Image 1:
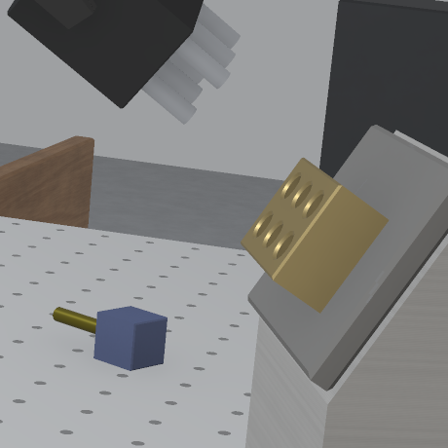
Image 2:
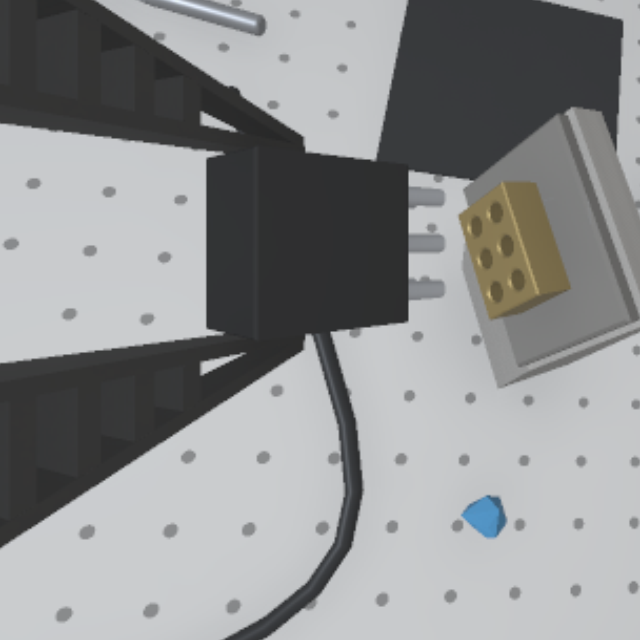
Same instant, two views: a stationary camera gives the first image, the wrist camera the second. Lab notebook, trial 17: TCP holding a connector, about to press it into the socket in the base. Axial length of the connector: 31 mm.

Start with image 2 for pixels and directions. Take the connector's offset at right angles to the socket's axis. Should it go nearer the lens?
No
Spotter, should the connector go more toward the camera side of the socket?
No
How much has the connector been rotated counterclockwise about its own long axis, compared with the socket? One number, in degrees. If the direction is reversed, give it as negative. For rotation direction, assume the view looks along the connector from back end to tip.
-22.2
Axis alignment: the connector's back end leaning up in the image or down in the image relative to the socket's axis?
Up
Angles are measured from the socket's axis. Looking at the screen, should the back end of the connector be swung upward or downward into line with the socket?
downward
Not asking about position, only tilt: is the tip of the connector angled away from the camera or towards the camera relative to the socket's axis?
Away
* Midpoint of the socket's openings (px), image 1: (287, 214)
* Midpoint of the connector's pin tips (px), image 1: (212, 79)
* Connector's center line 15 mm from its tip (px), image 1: (139, 16)
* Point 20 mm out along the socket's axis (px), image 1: (189, 144)
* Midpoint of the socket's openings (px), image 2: (494, 252)
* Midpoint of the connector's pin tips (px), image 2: (426, 243)
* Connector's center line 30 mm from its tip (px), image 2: (238, 243)
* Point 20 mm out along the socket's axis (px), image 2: (413, 260)
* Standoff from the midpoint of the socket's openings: 23 mm
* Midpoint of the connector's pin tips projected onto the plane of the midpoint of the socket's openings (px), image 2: (523, 236)
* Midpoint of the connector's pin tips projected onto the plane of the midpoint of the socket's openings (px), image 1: (325, 163)
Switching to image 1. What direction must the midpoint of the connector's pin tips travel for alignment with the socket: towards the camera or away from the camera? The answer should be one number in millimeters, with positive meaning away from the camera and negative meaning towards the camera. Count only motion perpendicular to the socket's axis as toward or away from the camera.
0
